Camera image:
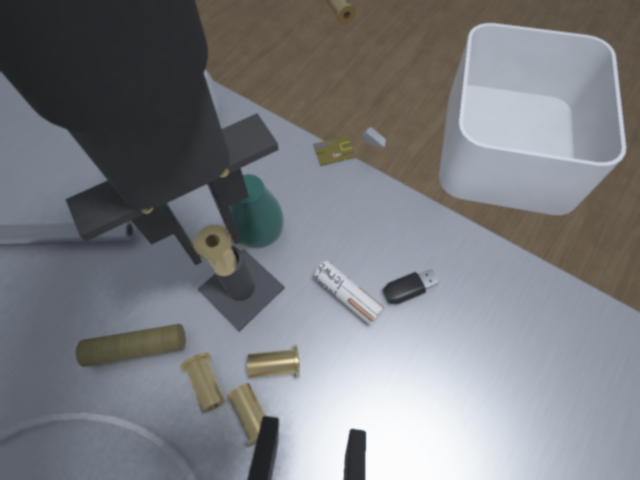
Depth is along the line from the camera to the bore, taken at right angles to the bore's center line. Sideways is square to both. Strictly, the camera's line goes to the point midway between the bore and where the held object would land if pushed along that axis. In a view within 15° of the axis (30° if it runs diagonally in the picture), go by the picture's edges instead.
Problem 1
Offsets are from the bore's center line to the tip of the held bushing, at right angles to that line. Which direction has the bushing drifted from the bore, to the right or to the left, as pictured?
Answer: It has drifted to the left.
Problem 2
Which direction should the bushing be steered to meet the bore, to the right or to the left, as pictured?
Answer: It should be steered to the right.
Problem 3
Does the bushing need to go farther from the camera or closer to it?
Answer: Farther from the camera, by 2.6 mm.
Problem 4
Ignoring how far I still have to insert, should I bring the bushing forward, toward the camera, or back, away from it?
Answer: I should bring it back.
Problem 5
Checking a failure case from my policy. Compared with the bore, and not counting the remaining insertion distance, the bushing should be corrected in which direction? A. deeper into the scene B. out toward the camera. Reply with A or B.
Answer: A
